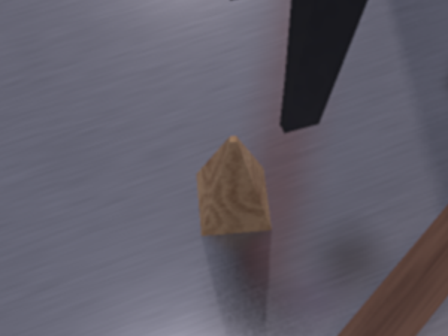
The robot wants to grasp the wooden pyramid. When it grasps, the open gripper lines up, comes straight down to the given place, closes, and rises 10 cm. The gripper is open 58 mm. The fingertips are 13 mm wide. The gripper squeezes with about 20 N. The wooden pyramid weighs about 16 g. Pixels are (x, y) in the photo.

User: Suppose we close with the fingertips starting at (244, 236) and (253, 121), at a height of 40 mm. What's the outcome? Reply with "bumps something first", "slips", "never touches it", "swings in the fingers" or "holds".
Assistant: holds
